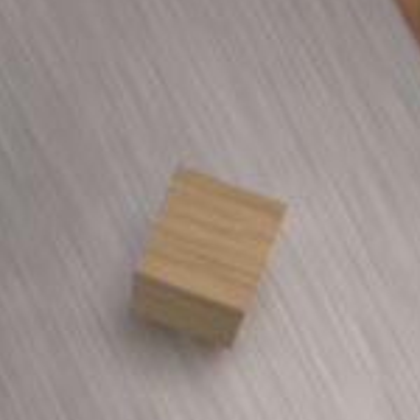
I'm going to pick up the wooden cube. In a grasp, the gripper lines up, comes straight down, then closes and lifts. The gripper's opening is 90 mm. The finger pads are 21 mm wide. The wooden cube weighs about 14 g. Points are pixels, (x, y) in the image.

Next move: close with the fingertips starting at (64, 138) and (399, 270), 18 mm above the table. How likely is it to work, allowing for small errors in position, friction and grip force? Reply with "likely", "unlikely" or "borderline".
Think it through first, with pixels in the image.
Way in: clear.
The fingers overlap it by 11 mm from their tips.
Width at the pads: 28 mm
Once gripped, the pads press on it head-on.
Weight: about 14 g
Center of mass: (205, 260), 11 mm horizontally from the middle of where it's gripped
The pads can hold that.
Answer: likely
